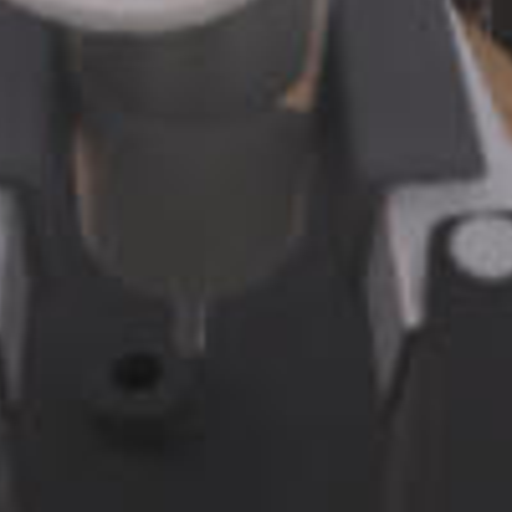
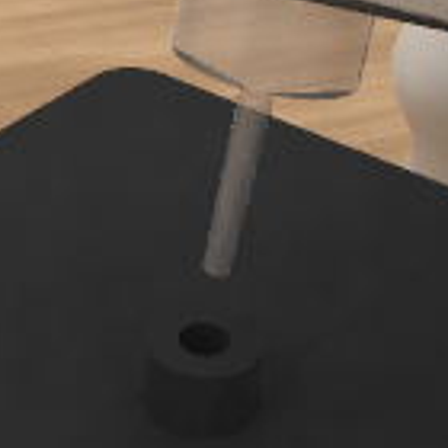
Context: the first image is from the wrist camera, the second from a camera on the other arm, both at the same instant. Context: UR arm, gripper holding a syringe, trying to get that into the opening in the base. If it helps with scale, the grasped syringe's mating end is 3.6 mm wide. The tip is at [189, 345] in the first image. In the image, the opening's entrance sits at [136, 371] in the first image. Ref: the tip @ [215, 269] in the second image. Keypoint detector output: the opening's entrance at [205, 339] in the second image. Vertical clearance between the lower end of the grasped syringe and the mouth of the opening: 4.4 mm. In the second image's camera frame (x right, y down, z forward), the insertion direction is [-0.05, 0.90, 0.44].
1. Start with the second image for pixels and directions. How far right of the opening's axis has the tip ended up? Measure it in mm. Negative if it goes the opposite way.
+0.5
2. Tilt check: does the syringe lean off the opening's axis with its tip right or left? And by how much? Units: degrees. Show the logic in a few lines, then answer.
Tip at [215, 269]
20 mm back along its center line: [256, 96]
If it were straight, that would be at [229, 105]
The difference has a component of 26.7 px right
At about 9.93 px/mm, that's 26.7 / 9.93 = 2.7 mm
Its top leans asin(2.7 / 20) = 8° that way, so its tip points left
=> Left, 8 degrees
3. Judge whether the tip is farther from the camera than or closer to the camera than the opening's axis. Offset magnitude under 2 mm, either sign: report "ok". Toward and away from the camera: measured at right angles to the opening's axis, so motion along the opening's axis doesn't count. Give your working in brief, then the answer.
The second image: tip at [215, 269], opening at [205, 339]
The first image: tip at [189, 345], opening at [136, 371]
Let g be the gap along the axis, d the offset away from the second image's camera, and s the offset to the right in the second image
s ≈ 0.5 mm
In the second image it looks 7.2 mm out along the axis: 0.79 g + 0.61 d = 7.2
In the first image it looks 5.9 mm across the axis (right is positive): 0.98 d - 0.21 s = 5.9
Solving: g = 4.4 mm, d = 6.1 mm
=> Farther
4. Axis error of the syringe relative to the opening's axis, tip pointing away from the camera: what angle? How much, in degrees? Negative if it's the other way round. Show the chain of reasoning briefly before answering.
If it were straight, the syringe would be seen about 55° from end-on
It's seen about 63° from end-on
Its top leans 63 - 55 = 8° farther from the camera, so its tip points closer to the camera
=> -8
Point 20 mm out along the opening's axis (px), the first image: [101, 251]
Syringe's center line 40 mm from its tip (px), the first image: [194, 95]
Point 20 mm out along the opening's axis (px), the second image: [218, 174]
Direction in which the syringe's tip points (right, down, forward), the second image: [-0.19, 0.93, 0.31]
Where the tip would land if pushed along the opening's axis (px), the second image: [213, 303]
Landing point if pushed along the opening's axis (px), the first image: [195, 369]
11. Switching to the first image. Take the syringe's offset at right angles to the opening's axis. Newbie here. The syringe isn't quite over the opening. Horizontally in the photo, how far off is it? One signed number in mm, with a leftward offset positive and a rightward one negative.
-6.0 mm
